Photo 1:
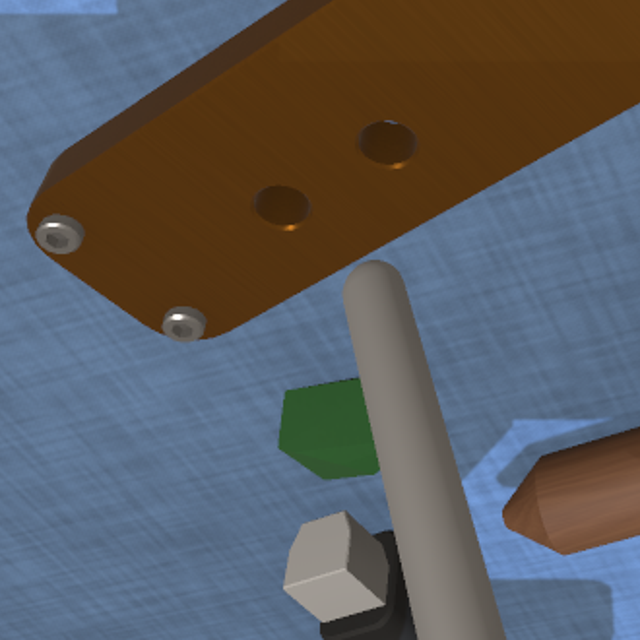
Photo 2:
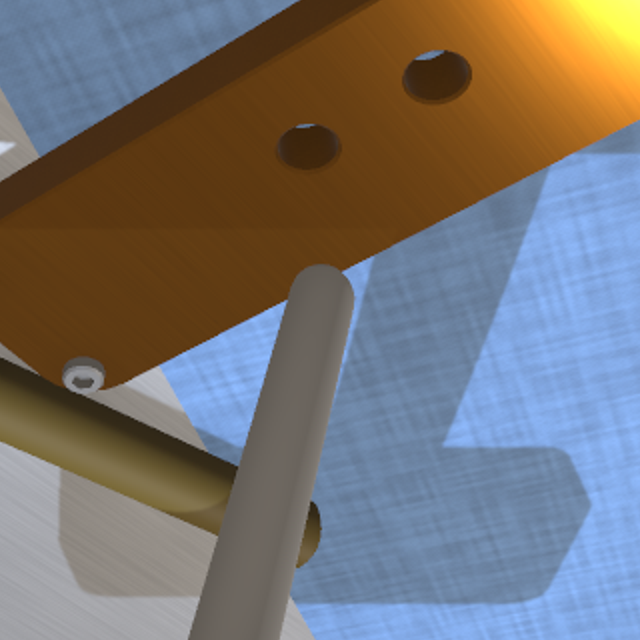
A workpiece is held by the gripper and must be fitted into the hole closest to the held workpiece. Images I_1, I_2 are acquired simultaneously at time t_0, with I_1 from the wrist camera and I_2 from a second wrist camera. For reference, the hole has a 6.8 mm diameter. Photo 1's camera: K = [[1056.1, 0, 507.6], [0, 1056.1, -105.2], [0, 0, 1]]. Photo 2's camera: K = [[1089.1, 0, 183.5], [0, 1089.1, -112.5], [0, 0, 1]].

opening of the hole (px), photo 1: x=387, y=145
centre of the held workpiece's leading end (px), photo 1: x=368, y=269
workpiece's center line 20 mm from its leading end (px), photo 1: x=413, y=447
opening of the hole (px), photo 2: x=308, y=149
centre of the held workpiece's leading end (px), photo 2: x=328, y=274
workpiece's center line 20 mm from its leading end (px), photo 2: x=281, y=453
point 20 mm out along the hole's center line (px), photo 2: x=328, y=291
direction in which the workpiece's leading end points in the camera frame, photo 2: [0.30, -0.45, 0.84]
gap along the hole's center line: 17.9 mm
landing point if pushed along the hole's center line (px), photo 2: x=309, y=149
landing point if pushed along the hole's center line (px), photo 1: x=385, y=145
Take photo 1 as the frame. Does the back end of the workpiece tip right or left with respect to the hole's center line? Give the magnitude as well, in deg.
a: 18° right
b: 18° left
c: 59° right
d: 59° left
a
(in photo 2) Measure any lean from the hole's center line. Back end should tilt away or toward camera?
away
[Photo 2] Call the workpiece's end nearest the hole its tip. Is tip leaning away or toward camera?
away
